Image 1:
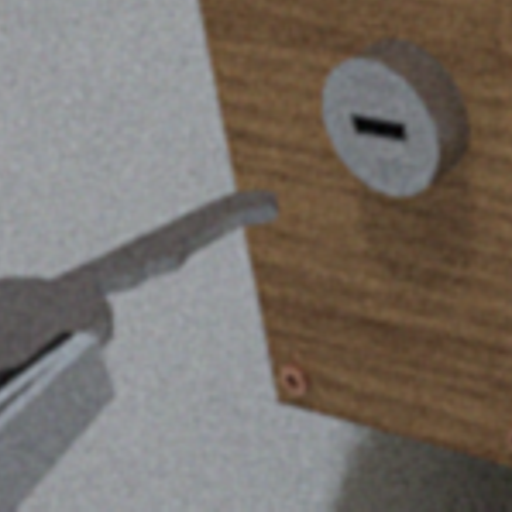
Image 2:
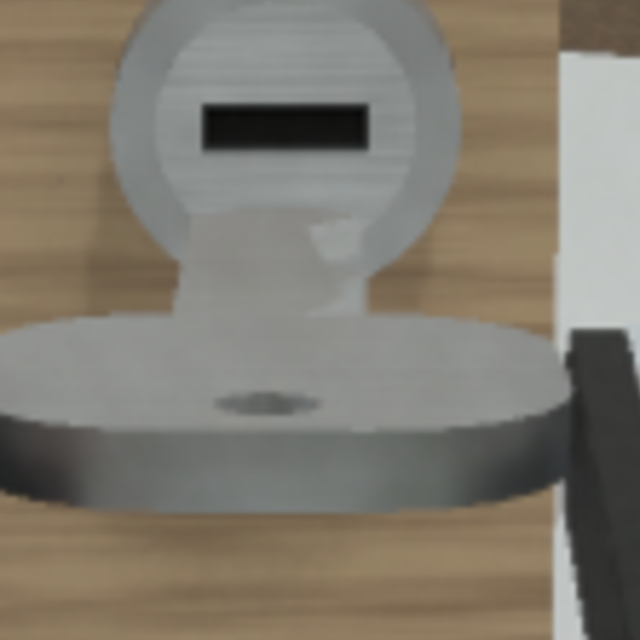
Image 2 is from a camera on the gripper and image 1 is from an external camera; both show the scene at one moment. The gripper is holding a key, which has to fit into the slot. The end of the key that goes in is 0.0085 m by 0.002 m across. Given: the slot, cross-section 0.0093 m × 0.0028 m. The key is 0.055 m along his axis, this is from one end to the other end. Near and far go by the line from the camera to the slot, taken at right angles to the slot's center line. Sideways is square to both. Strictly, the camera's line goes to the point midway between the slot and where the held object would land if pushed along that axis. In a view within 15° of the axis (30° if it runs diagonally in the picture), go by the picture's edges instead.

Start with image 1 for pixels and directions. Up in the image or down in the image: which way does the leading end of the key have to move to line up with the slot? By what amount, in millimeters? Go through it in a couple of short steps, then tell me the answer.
Leading end at (269, 198), slot at (379, 128)
Gap along the axis ≈ 20.6 mm
Pushed straight in, it lands at (377, 127)
Its miss has a component of 1.3 px up in the image
Scale that way ≈ 7.68 px/mm
Offset = 1.3 / 7.68 = 0.2 mm
So: 0.2 mm down
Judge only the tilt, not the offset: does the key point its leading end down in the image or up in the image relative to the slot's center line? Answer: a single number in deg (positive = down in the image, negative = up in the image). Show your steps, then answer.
Leading end at (269, 198)
30 mm back along its center line: (87, 289)
If it were straight, that would be at (92, 315)
The difference has a component of 24.4 px up in the image
At about 8.66 px/mm, that's 24.4 / 8.66 = 2.8 mm
Its rear end leans asin(2.8 / 30) = 5° that way, so its leading end points down in the image
So: 5
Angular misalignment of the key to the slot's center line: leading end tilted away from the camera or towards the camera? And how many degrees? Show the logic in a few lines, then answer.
Leading end at (269, 198)
30 mm back along its center line: (87, 289)
If it were straight, that would be at (92, 315)
The difference has a component of 8.0 px towards the camera
At about 5.02 px/mm, that's 8.0 / 5.02 = 1.6 mm
Its rear end leans asin(1.6 / 30) = 3° that way, so its leading end points away from the camera
So: 3° away
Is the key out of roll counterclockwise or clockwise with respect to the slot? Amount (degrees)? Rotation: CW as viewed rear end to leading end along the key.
1° clockwise
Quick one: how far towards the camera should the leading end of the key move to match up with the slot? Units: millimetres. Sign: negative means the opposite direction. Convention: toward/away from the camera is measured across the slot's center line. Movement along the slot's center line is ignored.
0.2
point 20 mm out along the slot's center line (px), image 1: (274, 196)
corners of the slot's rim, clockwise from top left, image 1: (350, 113), (404, 123), (408, 142), (354, 132)
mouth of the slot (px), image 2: (285, 127)
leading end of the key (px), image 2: (279, 225)
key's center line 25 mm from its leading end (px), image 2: (273, 316)
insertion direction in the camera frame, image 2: [0.01, -0.26, 0.96]
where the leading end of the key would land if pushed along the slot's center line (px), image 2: (280, 127)
